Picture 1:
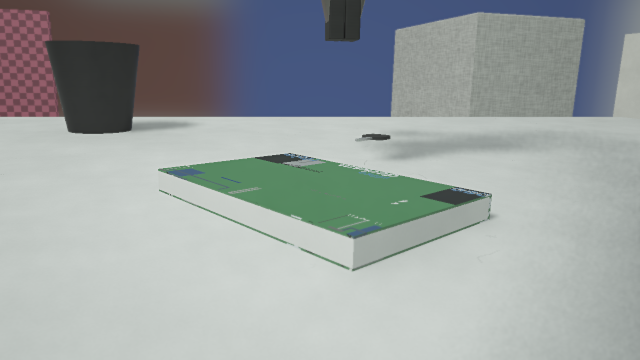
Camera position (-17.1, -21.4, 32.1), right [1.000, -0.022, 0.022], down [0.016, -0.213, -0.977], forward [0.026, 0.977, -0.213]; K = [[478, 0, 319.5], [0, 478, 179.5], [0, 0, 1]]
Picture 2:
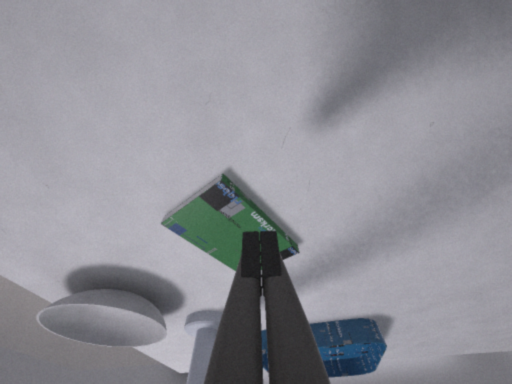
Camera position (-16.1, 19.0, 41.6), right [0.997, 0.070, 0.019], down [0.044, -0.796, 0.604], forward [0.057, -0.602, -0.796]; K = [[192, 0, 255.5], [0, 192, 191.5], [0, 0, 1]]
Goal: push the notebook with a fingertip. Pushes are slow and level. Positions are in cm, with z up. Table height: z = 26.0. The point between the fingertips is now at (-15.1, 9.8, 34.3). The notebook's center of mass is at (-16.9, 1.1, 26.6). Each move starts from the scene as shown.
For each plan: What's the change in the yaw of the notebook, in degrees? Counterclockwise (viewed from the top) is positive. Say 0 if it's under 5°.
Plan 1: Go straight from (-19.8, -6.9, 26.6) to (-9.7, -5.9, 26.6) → 24
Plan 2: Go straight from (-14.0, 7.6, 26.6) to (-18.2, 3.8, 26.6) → 25
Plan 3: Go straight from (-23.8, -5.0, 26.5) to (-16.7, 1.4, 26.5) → 0
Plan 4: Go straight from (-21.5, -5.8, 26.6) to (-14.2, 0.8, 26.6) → 37
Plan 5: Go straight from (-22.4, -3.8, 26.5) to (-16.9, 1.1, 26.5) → 0
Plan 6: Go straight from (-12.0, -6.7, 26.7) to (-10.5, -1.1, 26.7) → 19
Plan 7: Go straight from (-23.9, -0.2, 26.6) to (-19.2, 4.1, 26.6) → -32
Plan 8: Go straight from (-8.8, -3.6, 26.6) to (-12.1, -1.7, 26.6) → 0
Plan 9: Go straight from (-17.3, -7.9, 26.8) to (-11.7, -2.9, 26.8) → 35
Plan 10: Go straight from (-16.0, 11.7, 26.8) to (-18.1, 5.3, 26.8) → 21
